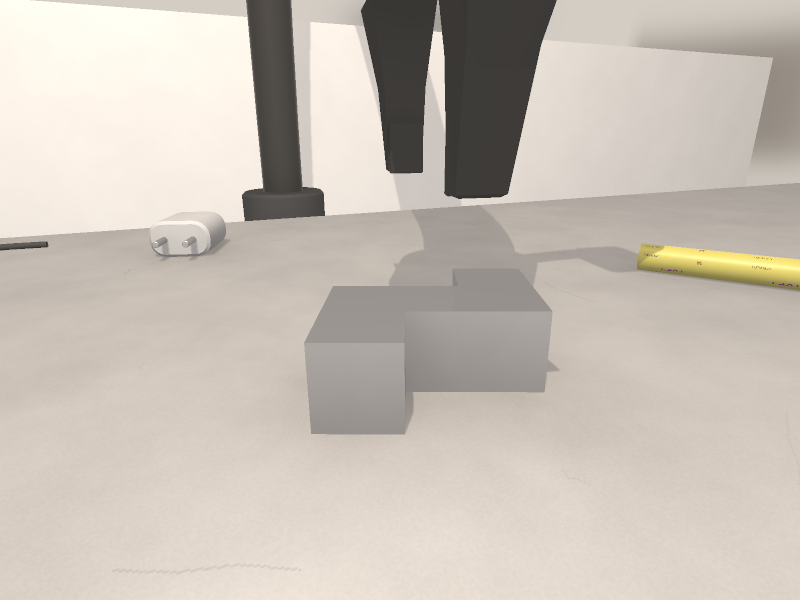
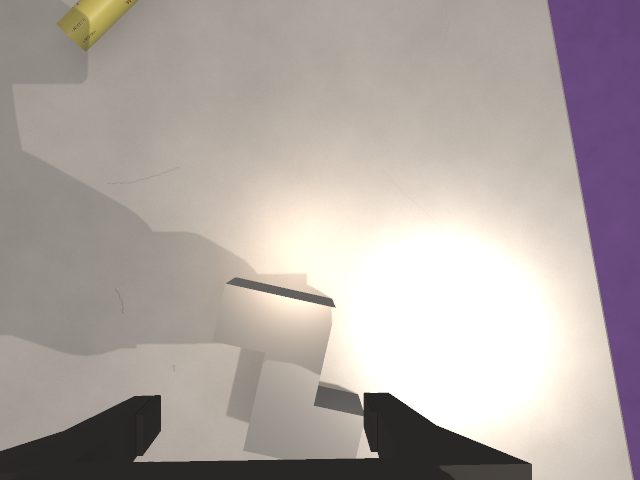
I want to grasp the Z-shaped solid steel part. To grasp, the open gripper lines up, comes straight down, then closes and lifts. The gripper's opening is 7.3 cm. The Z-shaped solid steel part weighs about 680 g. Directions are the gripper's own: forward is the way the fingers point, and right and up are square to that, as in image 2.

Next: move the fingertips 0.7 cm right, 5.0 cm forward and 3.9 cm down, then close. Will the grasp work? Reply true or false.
false

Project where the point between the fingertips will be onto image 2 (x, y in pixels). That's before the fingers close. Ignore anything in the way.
(288, 448)

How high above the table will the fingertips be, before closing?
1.4 cm
